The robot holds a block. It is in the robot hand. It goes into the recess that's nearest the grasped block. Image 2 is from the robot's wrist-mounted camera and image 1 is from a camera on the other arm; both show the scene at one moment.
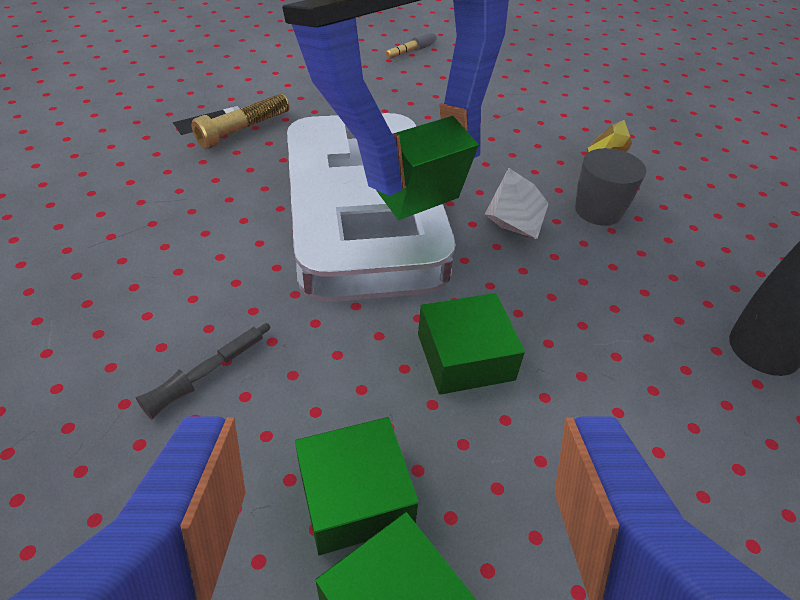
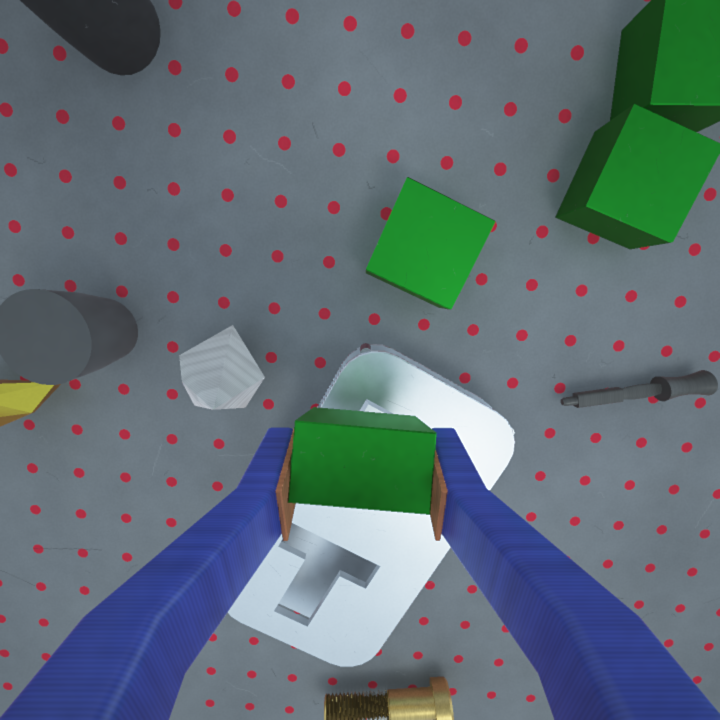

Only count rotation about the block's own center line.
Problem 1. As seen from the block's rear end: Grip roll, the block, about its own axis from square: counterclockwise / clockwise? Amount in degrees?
Clockwise, 4.8°

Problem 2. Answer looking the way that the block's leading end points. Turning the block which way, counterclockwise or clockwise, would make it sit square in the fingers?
Counterclockwise
